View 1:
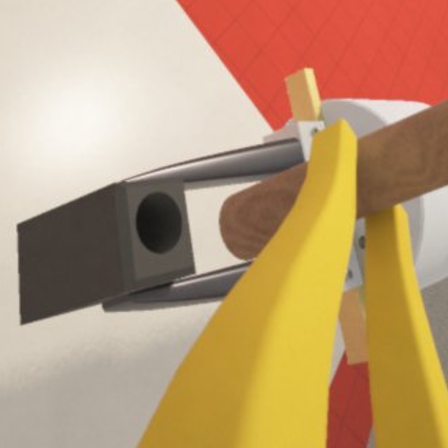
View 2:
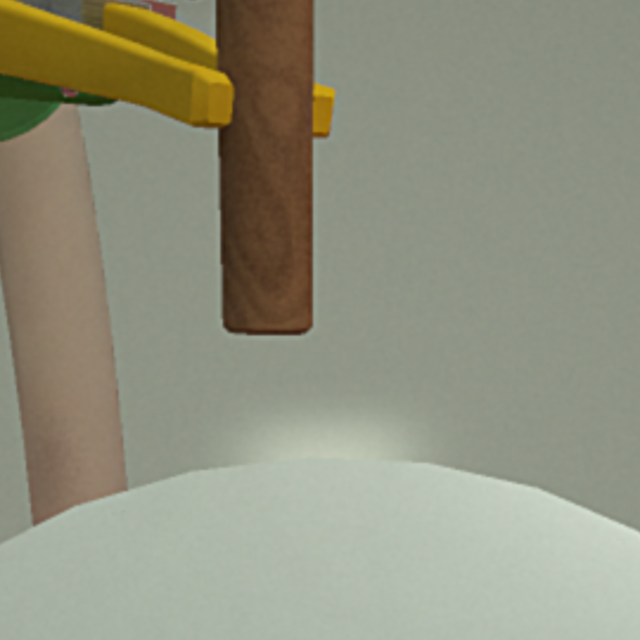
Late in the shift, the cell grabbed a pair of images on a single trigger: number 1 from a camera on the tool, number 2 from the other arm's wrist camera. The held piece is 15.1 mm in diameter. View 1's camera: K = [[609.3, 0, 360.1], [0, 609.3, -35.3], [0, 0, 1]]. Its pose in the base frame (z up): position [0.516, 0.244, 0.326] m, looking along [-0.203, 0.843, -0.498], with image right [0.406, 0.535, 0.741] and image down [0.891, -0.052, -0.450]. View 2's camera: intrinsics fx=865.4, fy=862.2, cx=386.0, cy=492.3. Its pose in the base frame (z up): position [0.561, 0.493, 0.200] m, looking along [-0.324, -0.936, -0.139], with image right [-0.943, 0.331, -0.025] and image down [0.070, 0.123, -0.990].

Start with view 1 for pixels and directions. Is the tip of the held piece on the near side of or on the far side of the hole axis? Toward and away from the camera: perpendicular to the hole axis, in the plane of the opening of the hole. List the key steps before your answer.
View 1: tip at [239, 227], hole at [159, 222]
View 2: tip at [267, 332], hole at [319, 490]
Let g be the gap along the axis, d the offset away from view 1's camera, and s the offset downward in view 1
s ≈ 7.5 mm
In view 1 it looks 16.4 mm out along the axis: 0.68 g + 0.73 d - 0.02 s = 16.4
In view 2 it looks 27.0 mm out along the axis: 0.96 g - 0.27 d - 0.04 s = 27.0
Solving: g = 27.6 mm, d = -3.0 mm
So: Near side
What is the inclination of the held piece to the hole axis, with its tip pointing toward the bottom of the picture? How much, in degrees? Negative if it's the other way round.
2
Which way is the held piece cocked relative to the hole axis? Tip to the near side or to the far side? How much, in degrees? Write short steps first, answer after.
If it were straight, the held piece would be seen about 49° from end-on
It's seen about 47° from end-on
Its tail end leans 49 - 47 = 2° to the near side, so its tip points to the far side
So: Far side, 2°
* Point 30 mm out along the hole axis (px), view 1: [246, 189]
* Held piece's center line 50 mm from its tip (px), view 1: [417, 154]
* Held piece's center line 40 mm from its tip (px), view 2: [265, 75]
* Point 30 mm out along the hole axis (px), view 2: [313, 318]
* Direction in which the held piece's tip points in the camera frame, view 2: [-0.02, 0.97, 0.25]
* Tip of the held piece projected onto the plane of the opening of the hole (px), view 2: [275, 489]
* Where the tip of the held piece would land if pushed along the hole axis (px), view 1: [157, 255]
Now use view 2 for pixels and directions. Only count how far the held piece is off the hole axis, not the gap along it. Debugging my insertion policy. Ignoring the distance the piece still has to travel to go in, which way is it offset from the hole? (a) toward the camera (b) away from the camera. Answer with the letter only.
b
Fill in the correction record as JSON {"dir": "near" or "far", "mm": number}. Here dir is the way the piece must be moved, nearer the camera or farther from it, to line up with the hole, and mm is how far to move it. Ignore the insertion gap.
{"dir": "near", "mm": 2.1}
